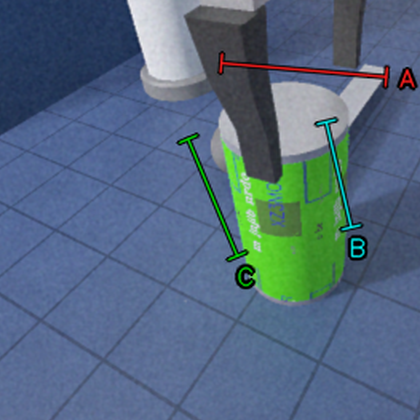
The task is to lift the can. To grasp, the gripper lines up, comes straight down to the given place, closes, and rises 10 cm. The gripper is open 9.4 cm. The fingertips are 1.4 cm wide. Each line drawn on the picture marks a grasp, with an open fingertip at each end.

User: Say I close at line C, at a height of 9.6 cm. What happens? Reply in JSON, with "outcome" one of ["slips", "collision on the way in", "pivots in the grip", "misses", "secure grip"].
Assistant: {"outcome": "misses"}
